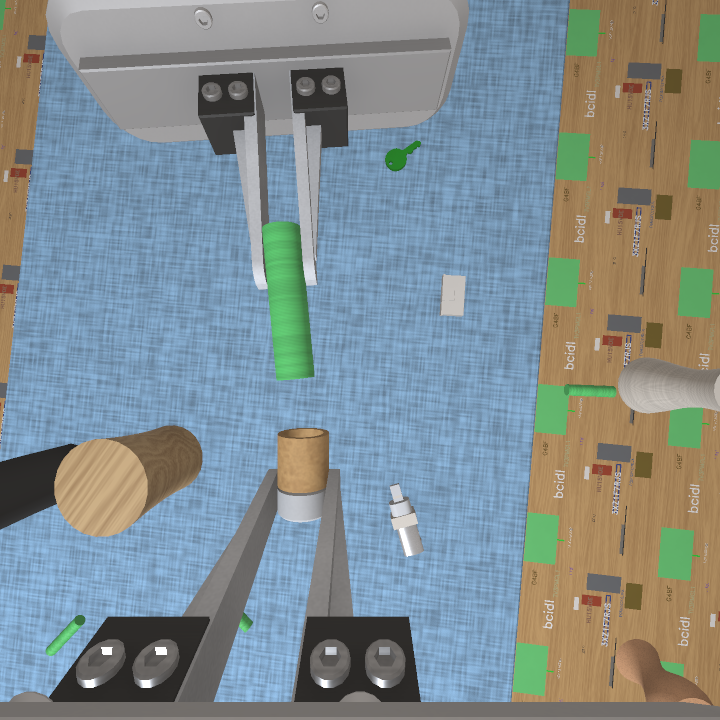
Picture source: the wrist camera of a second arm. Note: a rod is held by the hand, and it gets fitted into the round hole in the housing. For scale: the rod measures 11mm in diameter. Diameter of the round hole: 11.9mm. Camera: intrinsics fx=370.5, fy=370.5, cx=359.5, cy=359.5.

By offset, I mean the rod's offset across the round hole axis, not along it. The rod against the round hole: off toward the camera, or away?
toward the camera

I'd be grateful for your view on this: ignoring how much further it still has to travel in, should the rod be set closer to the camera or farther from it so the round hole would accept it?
farther

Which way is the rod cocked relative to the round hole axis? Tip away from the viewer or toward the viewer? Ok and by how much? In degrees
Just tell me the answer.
1° toward

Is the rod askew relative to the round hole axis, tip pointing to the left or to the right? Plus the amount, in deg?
5° right

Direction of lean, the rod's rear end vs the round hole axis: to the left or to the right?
Left
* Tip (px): [295, 378]
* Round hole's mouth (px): [303, 432]
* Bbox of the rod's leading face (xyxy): [276, 376, 314, 380]
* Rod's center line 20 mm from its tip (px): [289, 309]
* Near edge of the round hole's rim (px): [303, 437]
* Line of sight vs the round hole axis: 78°
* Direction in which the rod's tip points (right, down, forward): [0.09, 1.00, 0.01]
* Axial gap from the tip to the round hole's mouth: 16.7 mm
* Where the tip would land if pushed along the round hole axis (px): [296, 435]
